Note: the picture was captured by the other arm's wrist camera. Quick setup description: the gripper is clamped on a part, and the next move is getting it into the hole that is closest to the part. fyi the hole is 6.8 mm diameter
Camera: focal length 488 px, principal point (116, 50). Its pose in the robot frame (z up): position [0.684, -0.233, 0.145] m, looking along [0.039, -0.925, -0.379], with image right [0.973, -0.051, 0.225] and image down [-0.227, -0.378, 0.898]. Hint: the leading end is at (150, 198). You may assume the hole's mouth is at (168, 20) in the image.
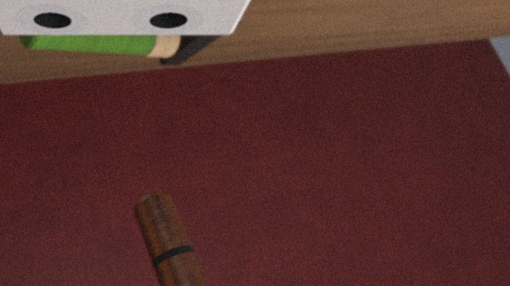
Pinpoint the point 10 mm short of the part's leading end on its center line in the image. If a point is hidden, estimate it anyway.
(174, 262)
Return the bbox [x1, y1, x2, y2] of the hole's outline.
[149, 12, 187, 28]
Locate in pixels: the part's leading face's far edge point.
(152, 203)
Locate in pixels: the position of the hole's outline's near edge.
(168, 12)
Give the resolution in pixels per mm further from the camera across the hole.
2.4
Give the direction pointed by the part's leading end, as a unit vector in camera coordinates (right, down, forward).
[-0.31, -0.73, 0.61]
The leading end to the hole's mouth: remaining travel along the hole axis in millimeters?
30.5 mm
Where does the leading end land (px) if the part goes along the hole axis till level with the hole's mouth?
(145, 23)
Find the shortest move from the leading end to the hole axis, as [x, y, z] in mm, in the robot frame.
[3.9, 0.8, 0.9]
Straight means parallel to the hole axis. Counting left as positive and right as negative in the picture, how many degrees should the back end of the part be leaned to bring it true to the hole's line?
19°
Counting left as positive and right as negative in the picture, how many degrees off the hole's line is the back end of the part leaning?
-19°
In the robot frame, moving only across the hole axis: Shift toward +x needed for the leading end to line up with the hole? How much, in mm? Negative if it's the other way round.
3.9
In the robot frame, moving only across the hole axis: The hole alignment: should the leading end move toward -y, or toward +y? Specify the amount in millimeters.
+y, 0.8 mm
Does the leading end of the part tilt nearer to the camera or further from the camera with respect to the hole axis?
further
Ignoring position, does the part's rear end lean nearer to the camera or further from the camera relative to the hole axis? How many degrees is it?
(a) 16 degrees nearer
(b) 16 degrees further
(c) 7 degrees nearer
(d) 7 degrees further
a
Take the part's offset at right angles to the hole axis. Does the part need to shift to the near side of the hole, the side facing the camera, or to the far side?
near
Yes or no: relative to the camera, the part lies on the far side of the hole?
Yes
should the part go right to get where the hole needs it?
yes
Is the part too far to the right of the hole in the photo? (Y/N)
N
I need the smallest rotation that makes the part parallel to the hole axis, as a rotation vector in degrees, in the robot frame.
[16, -19, 4]
